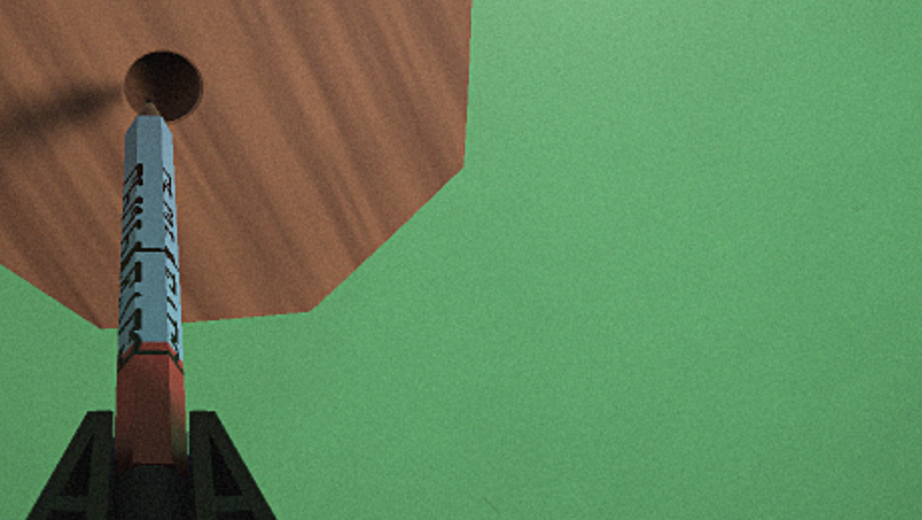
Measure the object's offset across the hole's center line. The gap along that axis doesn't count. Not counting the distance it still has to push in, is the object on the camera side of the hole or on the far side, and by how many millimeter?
On the camera side, 0.9 mm.

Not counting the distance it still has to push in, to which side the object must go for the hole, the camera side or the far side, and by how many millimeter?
To the far side, 0.9 mm.

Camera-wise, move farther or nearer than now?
Farther

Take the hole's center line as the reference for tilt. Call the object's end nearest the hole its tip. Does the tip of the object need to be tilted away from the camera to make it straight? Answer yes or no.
yes

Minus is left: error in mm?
-3.0 mm

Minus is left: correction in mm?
3.0 mm

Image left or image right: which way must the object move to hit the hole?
Image right
